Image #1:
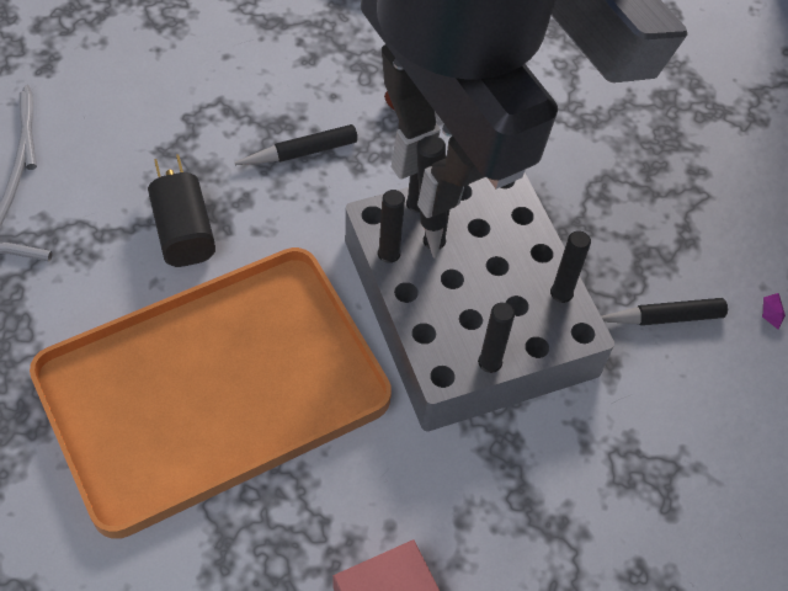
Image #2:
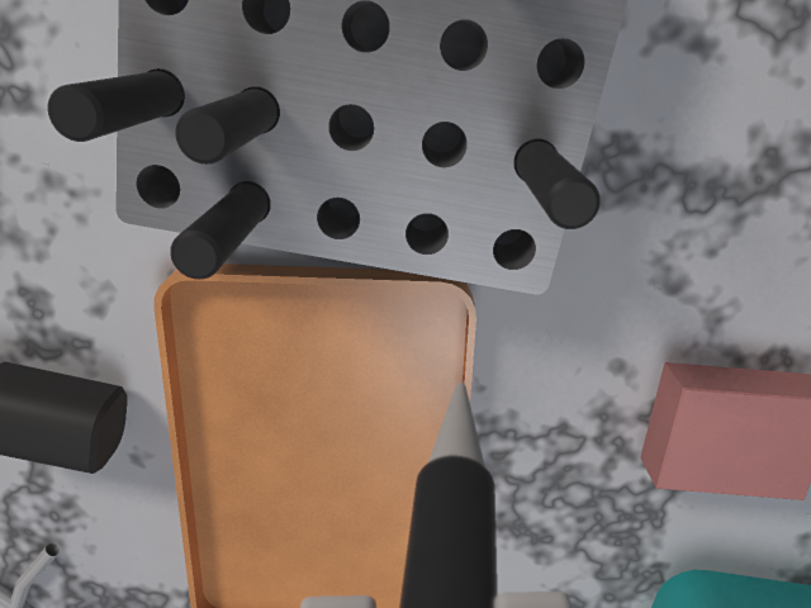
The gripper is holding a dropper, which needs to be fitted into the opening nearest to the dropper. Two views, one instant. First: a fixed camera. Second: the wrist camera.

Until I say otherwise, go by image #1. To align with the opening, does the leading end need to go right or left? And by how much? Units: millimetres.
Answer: Right, 0.2 mm
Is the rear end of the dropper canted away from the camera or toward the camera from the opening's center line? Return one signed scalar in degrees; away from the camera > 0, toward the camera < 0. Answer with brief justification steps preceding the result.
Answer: Leading end at (434, 256)
50 mm back along its center line: (432, 185)
If it were straight, that would be at (444, 188)
The difference has a component of 2.2 px away from the camera
At about 1.96 px/mm, that's 2.2 / 1.96 = 1.1 mm
Its rear end leans asin(1.1 / 50) = 1° that way, so its leading end points toward the camera
=> 1
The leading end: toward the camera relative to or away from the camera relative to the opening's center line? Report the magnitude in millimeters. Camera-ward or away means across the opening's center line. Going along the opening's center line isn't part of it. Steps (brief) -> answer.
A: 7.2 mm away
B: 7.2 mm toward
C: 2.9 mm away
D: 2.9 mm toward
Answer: Image #1: leading end at (434, 256), opening at (424, 333)
Image #2: leading end at (460, 387), opening at (426, 234)
Let g be the gap along the axis, d the offset away from image #1's camera, and s the offset to the right in image #1
s ≈ -0.2 mm
In image #1 it looks 34.7 mm out along the axis: 0.5 g + 0.87 d = 34.7
In image #2 it looks 27.5 mm out along the axis: 0.28 g - 0.62 d - 0.73 s = 27.5
Solving: g = 81.8 mm, d = -7.2 mm
=> B
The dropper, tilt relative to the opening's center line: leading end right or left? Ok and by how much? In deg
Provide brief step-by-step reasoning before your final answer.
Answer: Leading end at (434, 256)
50 mm back along its center line: (432, 185)
If it were straight, that would be at (444, 188)
The difference has a component of 12.6 px left
At about 2.45 px/mm, that's 12.6 / 2.45 = 5.1 mm
Its rear end leans asin(5.1 / 50) = 6° that way, so its leading end points right
=> Right, 6°
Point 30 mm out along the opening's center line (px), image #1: (428, 303)
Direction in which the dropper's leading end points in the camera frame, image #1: [0.05, 0.55, 0.83]
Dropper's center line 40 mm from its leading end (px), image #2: (451, 561)
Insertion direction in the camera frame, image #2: [0.02, -0.38, 0.93]
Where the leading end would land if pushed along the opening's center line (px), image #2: (445, 249)
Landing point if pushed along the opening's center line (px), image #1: (421, 345)
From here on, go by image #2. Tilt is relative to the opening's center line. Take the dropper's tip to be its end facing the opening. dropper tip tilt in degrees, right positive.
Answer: 5
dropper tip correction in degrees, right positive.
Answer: -5
